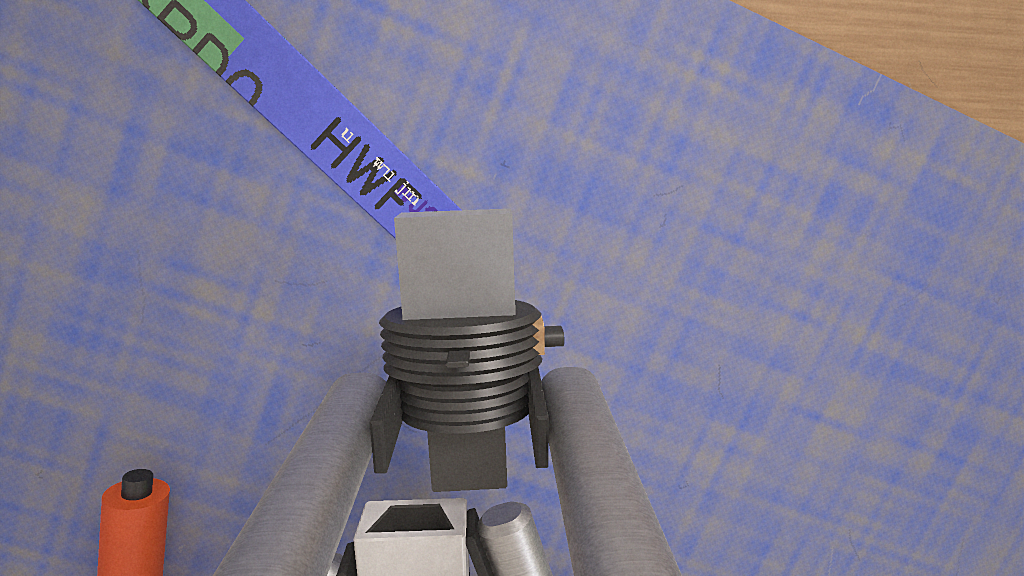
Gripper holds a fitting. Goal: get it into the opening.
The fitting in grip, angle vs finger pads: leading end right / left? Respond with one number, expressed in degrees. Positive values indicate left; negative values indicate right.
-1
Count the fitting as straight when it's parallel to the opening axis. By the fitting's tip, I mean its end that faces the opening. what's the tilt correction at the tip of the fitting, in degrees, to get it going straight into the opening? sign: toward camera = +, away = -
-2°
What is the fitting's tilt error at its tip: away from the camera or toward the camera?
The tip is off by 2° toward the camera.
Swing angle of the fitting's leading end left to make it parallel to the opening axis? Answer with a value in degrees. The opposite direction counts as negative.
1
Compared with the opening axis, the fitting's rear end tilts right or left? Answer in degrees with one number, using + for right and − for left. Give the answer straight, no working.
-1
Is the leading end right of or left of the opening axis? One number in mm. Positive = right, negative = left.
12
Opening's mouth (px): [412, 517]
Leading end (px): [470, 481]
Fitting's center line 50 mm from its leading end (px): [456, 245]
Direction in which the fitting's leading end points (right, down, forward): [0.03, 0.97, 0.25]
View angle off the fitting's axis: 57°
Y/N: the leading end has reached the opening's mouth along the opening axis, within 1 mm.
No
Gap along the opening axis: 8 mm
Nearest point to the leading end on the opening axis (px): [410, 484]
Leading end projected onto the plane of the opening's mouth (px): [471, 513]
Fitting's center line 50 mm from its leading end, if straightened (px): [461, 246]
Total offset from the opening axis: 12 mm
